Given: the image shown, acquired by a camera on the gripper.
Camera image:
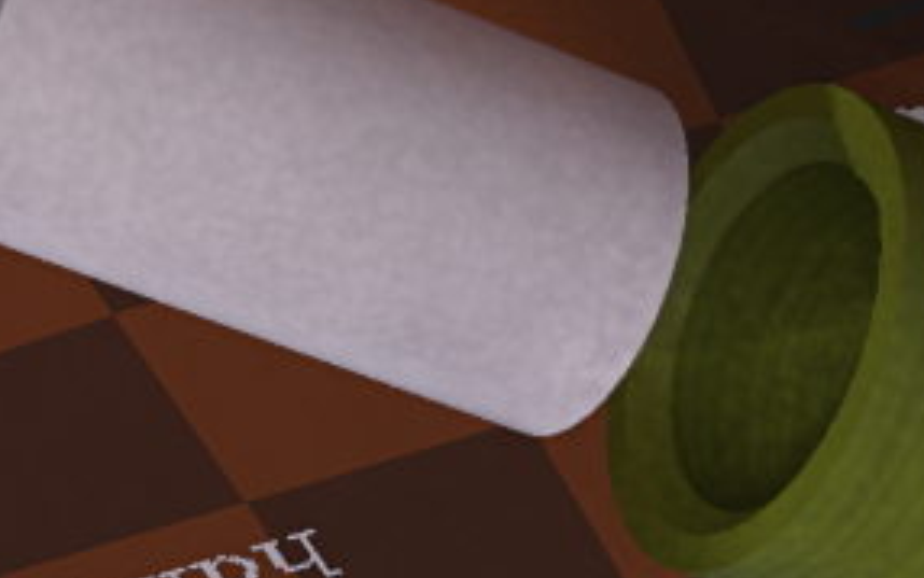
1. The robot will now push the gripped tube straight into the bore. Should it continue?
Yes. It's lined up and straight, so guide it straight in.
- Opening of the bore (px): [746, 322]
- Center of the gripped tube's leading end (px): [584, 257]
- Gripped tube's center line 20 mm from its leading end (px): [275, 139]
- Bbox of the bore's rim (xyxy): [643, 150, 858, 500]
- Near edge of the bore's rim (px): [839, 358]
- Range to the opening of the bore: 18.0 cm
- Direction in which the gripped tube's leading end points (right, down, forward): [0.89, 0.37, 0.27]
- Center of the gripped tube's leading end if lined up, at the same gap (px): [582, 258]
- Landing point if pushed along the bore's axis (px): [747, 321]
